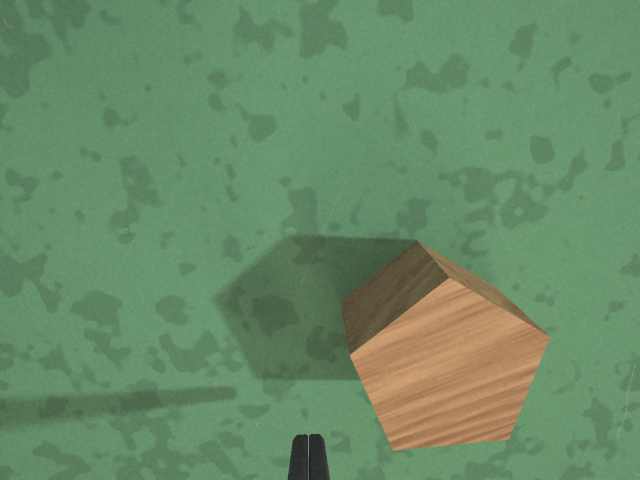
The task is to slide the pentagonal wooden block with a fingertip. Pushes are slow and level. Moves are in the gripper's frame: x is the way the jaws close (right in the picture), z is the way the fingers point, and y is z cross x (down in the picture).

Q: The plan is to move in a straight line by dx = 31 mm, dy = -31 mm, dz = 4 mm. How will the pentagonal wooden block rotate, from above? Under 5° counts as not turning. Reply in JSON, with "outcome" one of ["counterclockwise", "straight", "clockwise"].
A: {"outcome": "clockwise"}
